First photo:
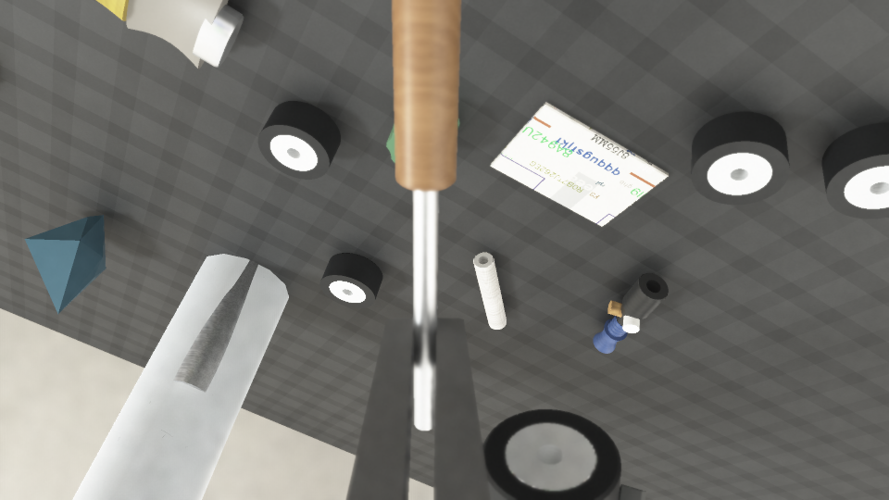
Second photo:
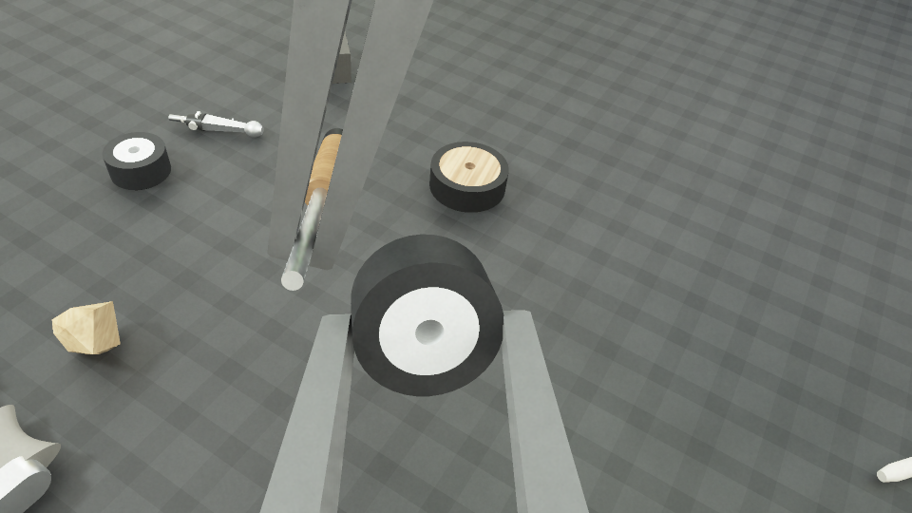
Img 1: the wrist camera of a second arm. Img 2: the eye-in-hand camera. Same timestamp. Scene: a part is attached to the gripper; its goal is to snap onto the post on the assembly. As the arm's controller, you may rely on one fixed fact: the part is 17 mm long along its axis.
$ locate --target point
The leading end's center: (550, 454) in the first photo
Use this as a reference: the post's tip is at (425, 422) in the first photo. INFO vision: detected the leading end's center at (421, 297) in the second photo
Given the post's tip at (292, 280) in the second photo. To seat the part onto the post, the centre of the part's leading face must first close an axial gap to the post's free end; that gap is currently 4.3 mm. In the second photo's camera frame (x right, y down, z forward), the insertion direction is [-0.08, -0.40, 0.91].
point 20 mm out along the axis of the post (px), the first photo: (424, 479)
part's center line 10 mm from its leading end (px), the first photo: (549, 483)
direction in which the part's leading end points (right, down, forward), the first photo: [-0.06, -0.88, -0.47]
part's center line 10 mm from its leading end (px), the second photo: (426, 317)
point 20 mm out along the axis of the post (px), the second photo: (279, 321)
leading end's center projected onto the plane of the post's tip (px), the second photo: (420, 289)
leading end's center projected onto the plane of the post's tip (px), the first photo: (551, 441)

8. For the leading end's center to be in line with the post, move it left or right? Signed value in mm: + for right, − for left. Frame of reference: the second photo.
-31.3

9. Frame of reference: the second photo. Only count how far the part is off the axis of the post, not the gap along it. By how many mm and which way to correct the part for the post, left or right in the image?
31.3 mm left

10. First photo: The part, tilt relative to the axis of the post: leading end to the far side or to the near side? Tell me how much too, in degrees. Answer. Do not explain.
1° to the far side

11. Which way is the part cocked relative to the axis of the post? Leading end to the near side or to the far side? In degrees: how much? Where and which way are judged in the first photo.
1° to the far side
